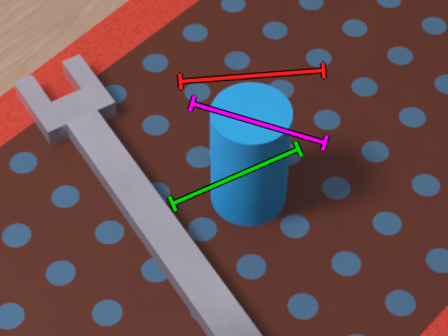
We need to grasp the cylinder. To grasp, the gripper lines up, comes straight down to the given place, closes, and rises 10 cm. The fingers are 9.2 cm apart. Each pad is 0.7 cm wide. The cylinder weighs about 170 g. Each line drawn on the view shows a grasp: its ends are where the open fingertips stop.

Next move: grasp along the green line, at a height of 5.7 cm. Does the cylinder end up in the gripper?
No
